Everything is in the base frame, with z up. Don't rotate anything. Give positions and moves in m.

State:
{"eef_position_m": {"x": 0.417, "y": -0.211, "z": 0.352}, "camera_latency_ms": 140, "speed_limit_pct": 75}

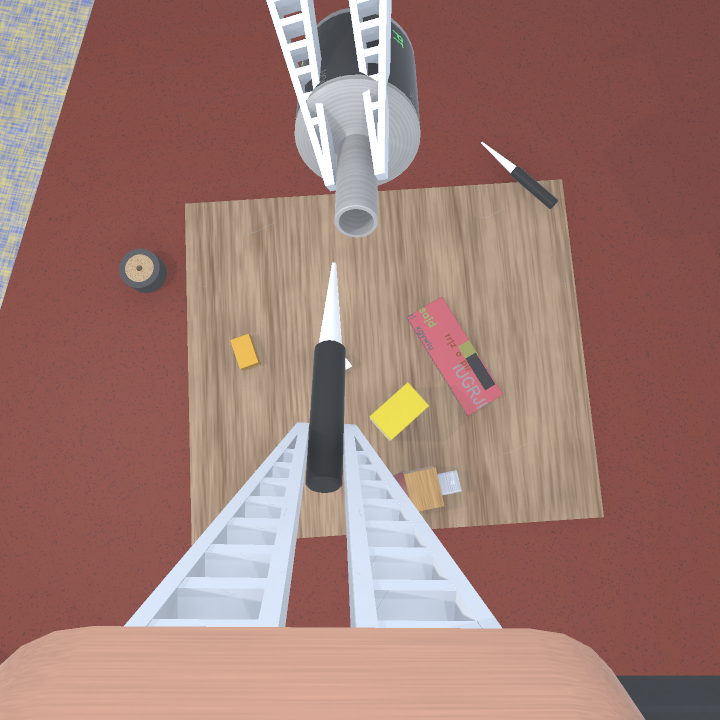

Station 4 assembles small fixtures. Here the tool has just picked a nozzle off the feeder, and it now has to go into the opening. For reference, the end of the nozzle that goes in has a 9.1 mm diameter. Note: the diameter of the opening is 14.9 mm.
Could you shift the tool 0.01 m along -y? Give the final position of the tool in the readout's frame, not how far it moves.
{"x": 0.417, "y": -0.221, "z": 0.352}
